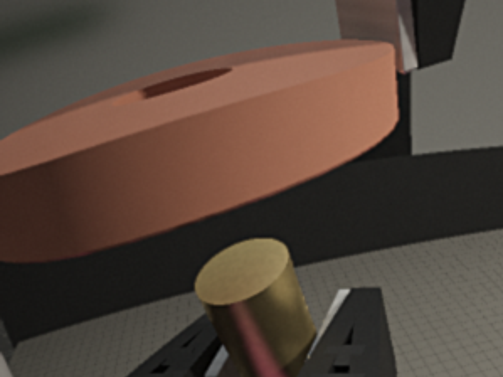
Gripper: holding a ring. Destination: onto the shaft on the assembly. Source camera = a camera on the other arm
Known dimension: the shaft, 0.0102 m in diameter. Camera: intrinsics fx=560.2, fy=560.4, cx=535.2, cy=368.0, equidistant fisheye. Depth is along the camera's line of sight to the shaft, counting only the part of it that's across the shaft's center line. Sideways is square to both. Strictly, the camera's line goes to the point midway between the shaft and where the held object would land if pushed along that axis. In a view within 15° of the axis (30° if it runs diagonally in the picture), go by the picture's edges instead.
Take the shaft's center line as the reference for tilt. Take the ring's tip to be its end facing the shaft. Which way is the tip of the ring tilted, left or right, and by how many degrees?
Left, 7 degrees
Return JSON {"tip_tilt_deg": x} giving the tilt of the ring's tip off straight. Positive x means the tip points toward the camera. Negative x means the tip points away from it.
{"tip_tilt_deg": 6}
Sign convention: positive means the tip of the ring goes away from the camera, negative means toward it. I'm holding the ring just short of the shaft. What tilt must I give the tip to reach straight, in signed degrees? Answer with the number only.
6
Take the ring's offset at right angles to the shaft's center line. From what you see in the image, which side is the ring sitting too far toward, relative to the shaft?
The left
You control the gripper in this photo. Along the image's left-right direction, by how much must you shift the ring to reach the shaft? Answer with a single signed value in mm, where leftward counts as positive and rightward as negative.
-1.0 mm
